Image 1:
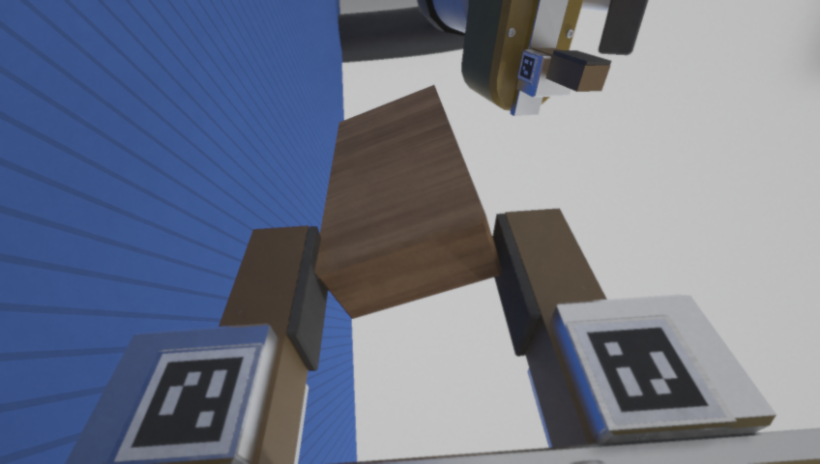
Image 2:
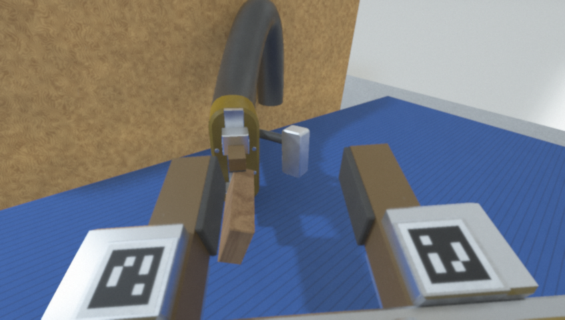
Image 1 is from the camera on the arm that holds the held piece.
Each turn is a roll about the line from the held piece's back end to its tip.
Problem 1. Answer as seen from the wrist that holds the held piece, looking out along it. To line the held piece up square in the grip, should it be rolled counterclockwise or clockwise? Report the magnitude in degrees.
clockwise, 17 degrees

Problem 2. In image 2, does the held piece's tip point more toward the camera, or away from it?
toward
